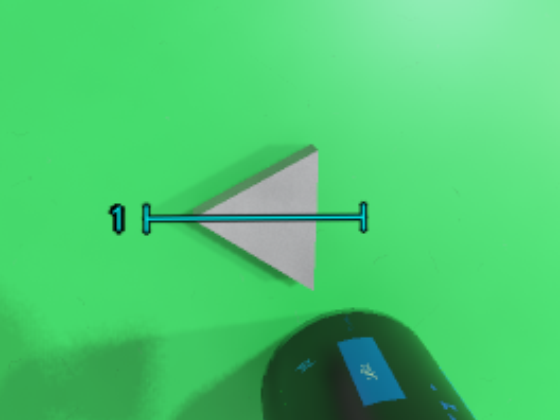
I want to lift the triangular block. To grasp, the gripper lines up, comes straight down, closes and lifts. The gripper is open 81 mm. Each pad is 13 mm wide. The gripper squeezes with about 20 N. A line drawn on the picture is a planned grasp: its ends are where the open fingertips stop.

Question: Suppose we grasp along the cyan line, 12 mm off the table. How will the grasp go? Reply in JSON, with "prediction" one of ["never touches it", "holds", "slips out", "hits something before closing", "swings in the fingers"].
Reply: {"prediction": "holds"}
